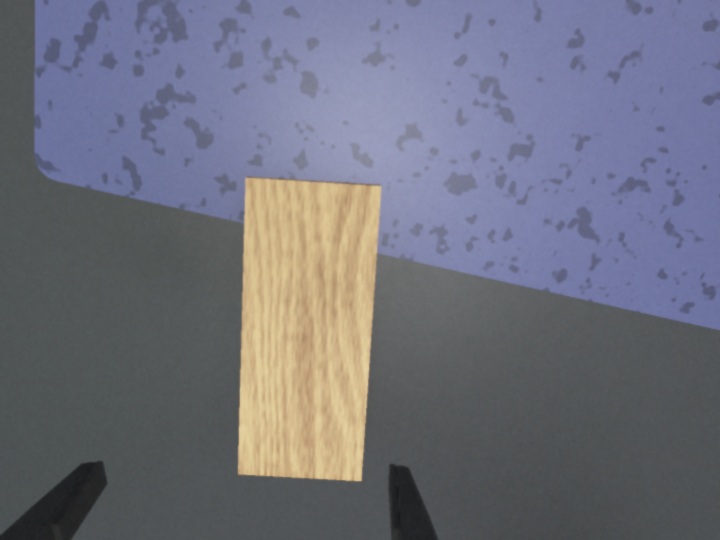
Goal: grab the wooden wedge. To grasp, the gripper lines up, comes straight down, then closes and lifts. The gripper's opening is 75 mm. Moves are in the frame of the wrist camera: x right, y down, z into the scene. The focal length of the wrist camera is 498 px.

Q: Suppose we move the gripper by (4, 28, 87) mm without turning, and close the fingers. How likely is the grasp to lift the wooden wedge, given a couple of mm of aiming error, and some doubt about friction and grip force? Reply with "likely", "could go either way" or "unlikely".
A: unlikely

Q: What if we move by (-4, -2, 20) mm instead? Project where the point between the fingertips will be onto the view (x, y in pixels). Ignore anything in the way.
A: (249, 438)

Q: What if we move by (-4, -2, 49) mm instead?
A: (266, 411)

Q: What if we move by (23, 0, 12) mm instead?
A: (334, 455)

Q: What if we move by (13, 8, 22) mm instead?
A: (303, 470)

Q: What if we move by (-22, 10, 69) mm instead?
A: (231, 428)
